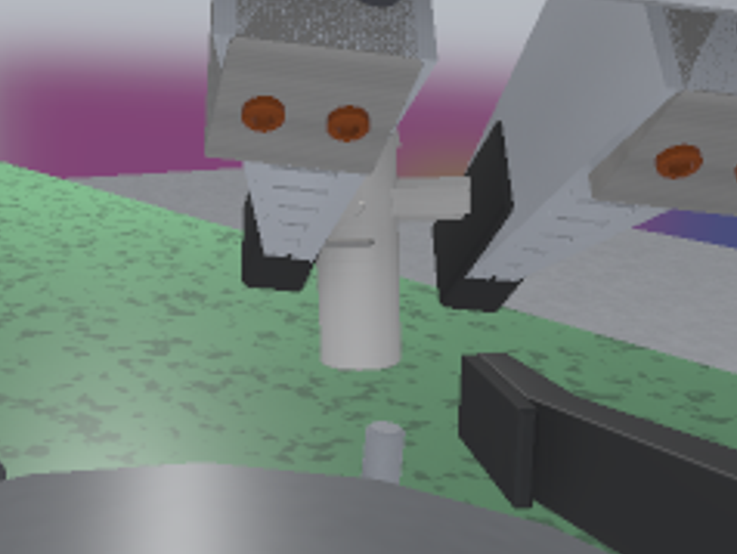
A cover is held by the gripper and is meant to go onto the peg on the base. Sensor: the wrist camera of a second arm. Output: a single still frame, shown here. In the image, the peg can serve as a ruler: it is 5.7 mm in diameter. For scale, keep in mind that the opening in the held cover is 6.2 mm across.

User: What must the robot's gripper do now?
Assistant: Tilt the cover's top 7.4° right and 4.4° closer to the camera, pivoting on its bottom. Shift the cover 4.5 mm right and 7.2 mm farther from the camera. Then guide it straight on.
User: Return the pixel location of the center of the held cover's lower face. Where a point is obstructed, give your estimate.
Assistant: [360, 361]
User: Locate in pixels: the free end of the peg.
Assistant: [386, 427]
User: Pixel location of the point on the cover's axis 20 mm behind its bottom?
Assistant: [356, 219]
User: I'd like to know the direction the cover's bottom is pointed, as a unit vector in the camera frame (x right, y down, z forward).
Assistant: [0.06, 0.99, 0.14]
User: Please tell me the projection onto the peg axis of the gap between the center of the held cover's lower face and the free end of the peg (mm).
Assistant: 12.1 mm
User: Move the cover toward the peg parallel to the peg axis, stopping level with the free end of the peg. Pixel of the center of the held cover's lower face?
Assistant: [352, 441]
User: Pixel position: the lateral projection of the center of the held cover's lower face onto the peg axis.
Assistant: [394, 350]
